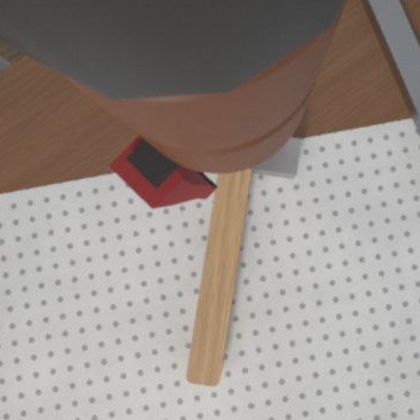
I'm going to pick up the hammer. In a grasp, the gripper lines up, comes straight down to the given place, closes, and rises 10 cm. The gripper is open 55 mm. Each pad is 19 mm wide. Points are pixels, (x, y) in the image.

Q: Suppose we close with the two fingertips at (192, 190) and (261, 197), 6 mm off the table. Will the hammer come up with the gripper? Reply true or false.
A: true
